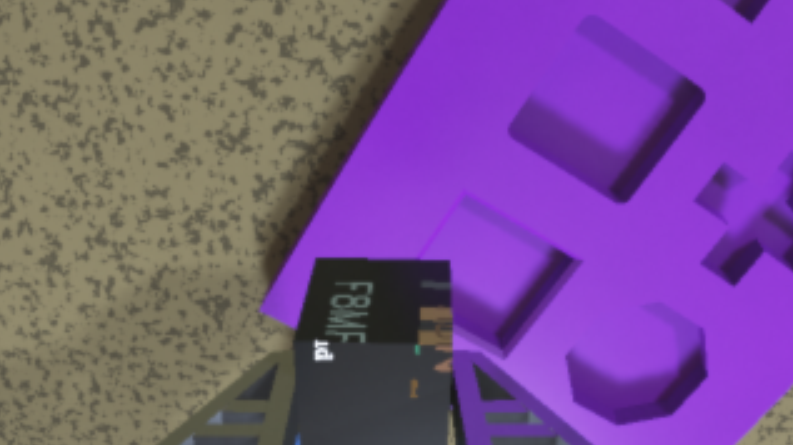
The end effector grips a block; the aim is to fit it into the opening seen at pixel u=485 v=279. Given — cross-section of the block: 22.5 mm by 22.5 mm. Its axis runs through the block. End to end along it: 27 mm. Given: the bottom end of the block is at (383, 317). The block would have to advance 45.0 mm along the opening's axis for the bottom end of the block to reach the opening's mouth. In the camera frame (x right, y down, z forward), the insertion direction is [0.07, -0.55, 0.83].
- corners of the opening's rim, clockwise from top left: (465, 197), (575, 261), (502, 353), (396, 296)
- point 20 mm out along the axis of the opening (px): (488, 326)
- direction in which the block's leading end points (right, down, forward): [0.06, -0.53, 0.85]
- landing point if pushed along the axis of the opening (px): (396, 208)
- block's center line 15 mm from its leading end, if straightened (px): (376, 366)
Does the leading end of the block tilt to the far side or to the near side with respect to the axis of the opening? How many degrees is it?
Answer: 2° to the far side
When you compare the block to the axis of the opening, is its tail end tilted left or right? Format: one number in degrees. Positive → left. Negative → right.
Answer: -1
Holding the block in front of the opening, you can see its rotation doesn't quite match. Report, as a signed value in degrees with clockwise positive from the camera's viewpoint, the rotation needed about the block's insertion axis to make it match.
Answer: +30 degrees
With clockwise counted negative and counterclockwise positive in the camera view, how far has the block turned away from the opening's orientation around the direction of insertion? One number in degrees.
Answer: +30°
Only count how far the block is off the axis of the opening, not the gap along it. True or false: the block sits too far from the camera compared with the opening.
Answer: False
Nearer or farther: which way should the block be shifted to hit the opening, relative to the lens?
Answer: Farther
